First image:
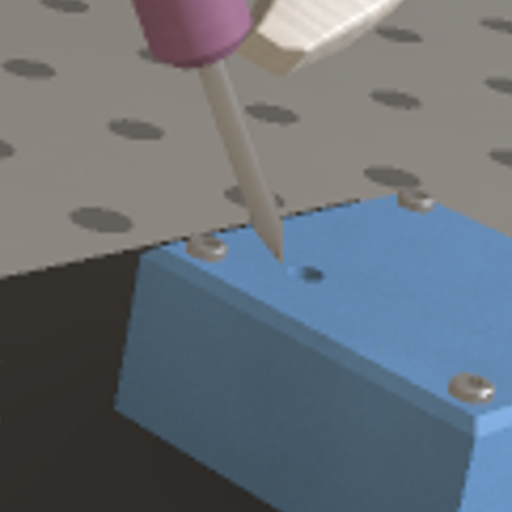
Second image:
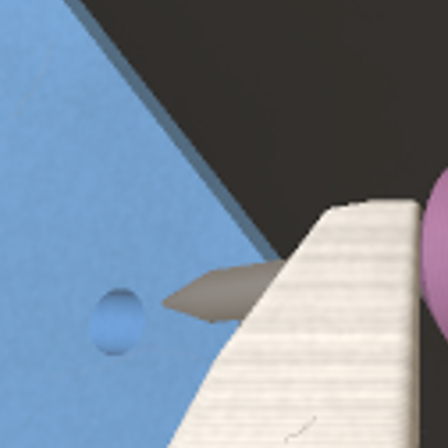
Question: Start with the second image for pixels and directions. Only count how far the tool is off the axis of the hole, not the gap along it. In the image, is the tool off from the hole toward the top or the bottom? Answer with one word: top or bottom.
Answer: top
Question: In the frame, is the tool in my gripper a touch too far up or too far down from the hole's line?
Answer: up
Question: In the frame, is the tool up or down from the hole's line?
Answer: It's up from the line in the frame.
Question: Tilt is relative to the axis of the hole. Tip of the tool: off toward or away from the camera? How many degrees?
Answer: Toward, 27°
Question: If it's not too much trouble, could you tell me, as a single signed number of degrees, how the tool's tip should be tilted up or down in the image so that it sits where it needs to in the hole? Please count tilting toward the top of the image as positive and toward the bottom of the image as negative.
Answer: +6°
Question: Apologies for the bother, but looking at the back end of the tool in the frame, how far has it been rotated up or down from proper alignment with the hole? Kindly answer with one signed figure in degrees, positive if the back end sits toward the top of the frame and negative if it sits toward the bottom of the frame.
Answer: +6°
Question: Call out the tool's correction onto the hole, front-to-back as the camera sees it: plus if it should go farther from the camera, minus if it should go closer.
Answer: -3 mm
